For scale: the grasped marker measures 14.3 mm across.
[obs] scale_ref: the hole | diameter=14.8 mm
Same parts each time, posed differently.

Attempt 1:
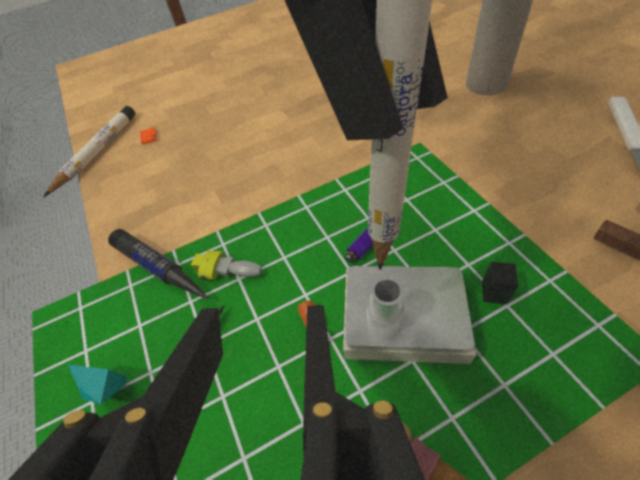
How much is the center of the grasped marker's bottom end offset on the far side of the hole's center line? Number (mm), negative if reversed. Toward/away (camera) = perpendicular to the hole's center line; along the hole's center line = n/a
-2.4
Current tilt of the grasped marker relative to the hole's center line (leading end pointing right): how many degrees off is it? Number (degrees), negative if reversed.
-1
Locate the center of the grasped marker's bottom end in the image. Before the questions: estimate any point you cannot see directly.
(380, 268)
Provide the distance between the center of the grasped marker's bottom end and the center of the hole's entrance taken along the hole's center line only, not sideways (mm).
26.4 mm

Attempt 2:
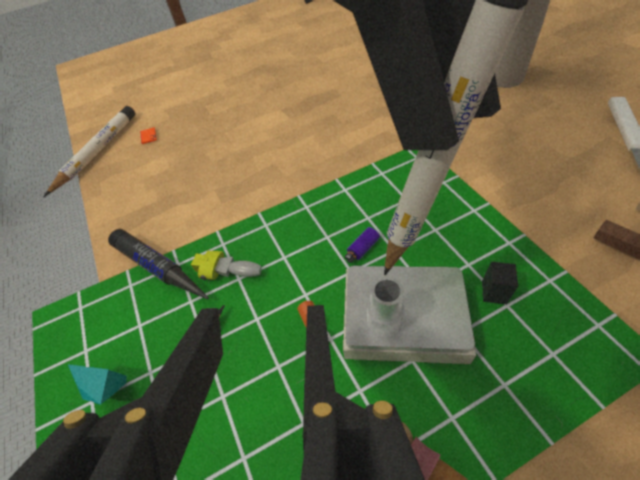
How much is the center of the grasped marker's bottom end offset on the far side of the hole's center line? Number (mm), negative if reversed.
2.6
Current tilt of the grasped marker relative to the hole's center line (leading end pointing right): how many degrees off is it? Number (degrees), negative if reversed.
-12
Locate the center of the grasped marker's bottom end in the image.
(384, 274)
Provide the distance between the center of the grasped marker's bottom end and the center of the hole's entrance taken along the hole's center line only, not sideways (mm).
13.1 mm

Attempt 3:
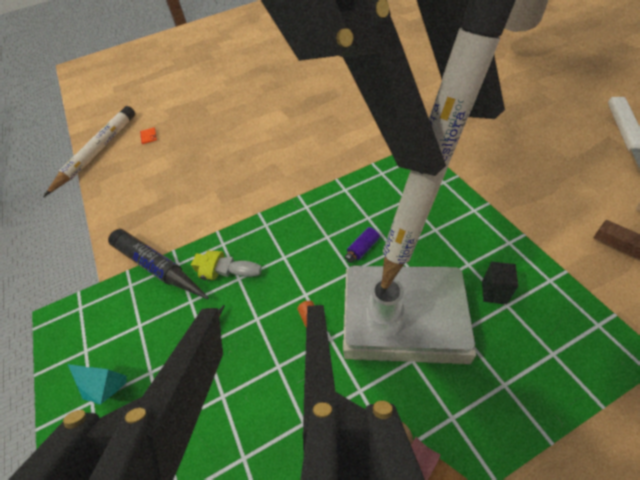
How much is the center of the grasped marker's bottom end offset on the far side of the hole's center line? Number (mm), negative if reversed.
-5.1
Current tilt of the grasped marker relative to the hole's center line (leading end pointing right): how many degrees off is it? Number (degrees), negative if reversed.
-12
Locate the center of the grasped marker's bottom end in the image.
(381, 295)
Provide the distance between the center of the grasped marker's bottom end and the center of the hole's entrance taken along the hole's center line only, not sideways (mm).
2.9 mm
